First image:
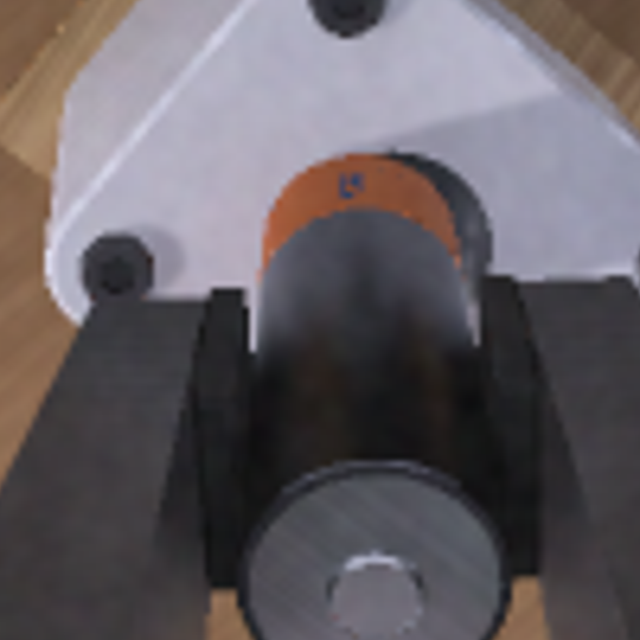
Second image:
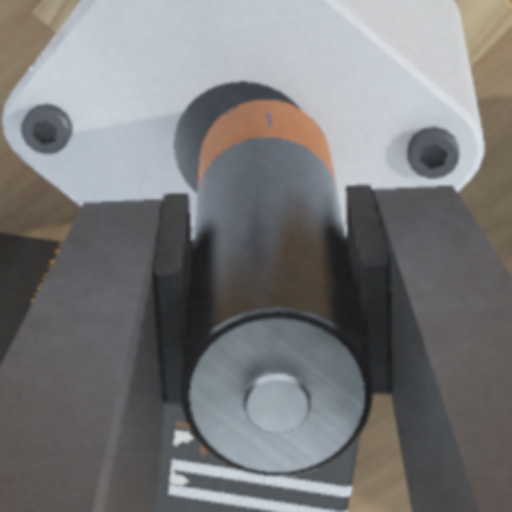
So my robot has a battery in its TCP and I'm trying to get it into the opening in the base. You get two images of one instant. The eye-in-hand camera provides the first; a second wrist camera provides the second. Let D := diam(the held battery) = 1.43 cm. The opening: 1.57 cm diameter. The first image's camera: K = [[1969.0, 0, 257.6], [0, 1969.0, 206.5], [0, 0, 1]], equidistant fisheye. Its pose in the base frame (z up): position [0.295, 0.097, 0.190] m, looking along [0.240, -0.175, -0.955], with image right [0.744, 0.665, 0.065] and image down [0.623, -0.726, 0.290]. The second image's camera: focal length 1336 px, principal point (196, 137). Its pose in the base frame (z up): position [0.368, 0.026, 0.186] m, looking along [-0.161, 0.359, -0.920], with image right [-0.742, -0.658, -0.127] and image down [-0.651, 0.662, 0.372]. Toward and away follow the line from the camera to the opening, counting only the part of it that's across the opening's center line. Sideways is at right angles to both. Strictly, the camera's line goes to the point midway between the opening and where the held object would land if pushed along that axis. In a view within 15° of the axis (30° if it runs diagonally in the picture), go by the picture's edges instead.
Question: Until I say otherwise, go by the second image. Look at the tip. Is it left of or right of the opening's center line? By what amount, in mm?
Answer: right, 2.6 mm
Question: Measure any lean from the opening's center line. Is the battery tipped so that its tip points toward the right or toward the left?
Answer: Its tip points toward the left.
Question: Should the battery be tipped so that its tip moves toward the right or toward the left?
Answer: Its tip should move toward the right.
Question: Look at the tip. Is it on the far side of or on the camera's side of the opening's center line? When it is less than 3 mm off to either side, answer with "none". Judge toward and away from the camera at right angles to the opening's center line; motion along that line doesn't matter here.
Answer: none
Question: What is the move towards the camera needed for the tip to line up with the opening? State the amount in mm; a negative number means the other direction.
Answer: 0.5
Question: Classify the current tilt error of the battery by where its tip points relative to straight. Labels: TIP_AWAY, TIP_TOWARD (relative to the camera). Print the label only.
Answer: TIP_AWAY
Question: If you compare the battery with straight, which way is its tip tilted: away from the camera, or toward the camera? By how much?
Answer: Away from the camera, 4 degrees
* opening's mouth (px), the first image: (389, 252)
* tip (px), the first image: (359, 244)
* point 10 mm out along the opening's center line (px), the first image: (407, 297)
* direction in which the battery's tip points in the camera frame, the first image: [0.03, -0.33, 0.94]
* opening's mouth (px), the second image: (244, 148)
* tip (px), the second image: (265, 161)
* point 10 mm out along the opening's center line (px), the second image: (235, 185)
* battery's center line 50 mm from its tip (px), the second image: (276, 397)
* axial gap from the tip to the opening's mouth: 0.8 mm
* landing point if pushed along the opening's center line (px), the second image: (265, 158)
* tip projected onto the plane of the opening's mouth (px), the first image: (358, 240)
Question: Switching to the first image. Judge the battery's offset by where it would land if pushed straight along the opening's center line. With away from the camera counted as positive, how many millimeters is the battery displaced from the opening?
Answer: -1.8 mm
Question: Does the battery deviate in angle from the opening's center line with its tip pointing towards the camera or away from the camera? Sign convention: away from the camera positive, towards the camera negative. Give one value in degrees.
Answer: 0
